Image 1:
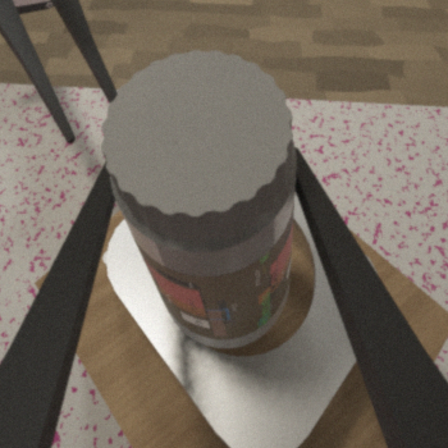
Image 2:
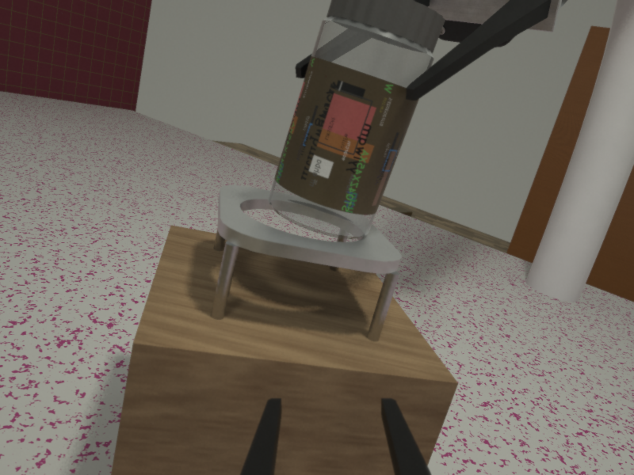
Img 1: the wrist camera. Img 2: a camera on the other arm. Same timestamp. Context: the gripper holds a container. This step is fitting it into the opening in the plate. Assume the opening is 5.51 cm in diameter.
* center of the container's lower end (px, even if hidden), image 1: (223, 270)
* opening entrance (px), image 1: (237, 261)
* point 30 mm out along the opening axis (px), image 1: (240, 224)
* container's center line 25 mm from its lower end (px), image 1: (218, 240)
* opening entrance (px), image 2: (302, 218)
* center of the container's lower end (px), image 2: (317, 218)
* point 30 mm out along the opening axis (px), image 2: (319, 151)
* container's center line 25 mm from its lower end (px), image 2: (336, 163)
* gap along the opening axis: 2 mm
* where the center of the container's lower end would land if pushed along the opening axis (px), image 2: (316, 222)
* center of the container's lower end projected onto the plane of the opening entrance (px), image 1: (223, 272)

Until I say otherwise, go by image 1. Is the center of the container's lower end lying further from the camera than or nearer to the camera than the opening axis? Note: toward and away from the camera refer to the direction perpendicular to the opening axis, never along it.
nearer

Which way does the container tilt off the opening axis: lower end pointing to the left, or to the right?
right

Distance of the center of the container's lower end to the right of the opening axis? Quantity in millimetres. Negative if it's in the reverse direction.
-5

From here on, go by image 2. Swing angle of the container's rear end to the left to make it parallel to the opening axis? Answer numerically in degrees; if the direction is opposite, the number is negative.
4.1
